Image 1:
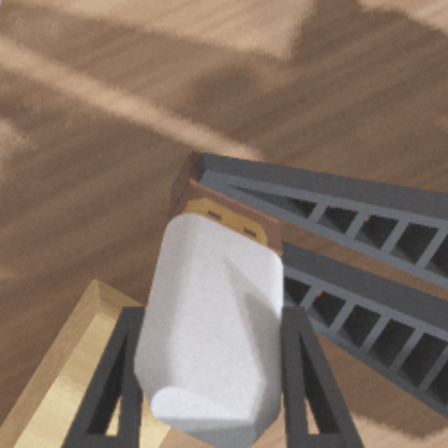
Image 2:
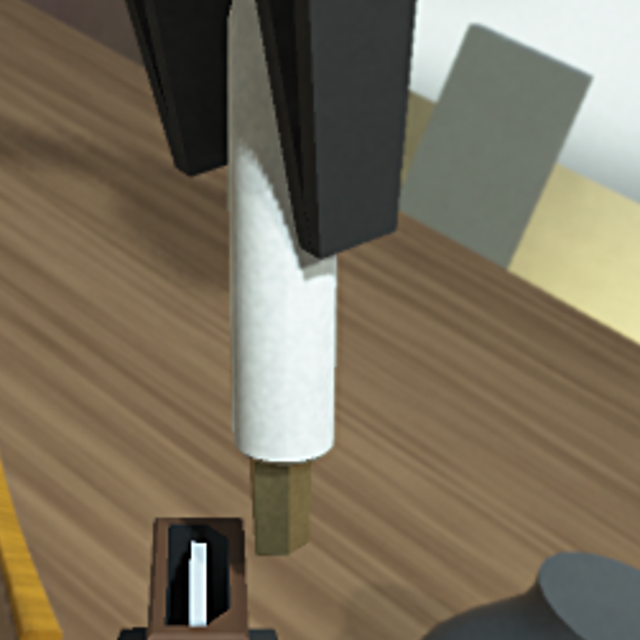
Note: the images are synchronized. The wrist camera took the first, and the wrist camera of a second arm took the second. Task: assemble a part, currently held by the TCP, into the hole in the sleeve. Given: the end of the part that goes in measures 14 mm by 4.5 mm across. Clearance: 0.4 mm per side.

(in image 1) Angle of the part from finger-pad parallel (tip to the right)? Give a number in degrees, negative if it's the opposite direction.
4
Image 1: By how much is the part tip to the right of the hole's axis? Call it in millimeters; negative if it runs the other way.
0.5
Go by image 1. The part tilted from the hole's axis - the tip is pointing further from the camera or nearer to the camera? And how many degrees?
further, 1°
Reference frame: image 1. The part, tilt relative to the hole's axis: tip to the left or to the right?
right
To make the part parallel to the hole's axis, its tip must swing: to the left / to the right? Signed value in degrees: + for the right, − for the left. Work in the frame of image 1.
-4
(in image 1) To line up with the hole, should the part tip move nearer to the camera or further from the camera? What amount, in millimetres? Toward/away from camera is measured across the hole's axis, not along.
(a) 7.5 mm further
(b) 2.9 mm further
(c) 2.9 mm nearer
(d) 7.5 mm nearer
a
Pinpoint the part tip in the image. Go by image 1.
(227, 222)
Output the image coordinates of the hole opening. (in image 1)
(224, 251)
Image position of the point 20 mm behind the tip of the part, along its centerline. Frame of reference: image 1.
(219, 291)
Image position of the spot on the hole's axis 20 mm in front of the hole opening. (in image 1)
(225, 323)
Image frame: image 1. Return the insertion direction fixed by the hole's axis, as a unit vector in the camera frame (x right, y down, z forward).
[-0.02, -0.33, 0.94]
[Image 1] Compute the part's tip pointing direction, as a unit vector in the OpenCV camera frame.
[0.05, -0.32, 0.95]
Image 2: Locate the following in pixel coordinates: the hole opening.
(198, 571)
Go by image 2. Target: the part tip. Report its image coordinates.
(279, 514)
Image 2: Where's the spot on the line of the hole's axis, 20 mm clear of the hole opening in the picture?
(199, 355)
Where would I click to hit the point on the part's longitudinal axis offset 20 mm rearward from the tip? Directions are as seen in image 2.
(279, 292)
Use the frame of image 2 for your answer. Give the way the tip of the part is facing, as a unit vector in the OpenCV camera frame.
[0.01, 0.95, 0.30]
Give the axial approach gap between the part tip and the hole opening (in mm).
3.6 mm
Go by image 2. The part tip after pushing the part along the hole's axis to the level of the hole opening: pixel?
(278, 551)
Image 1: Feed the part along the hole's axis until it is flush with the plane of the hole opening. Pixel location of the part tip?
(226, 211)
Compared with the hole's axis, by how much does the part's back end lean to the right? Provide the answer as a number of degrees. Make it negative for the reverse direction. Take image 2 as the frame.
-1
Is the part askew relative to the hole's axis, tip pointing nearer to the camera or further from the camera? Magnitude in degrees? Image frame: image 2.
nearer, 4°
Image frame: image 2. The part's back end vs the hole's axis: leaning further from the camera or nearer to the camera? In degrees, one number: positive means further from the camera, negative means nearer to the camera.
4
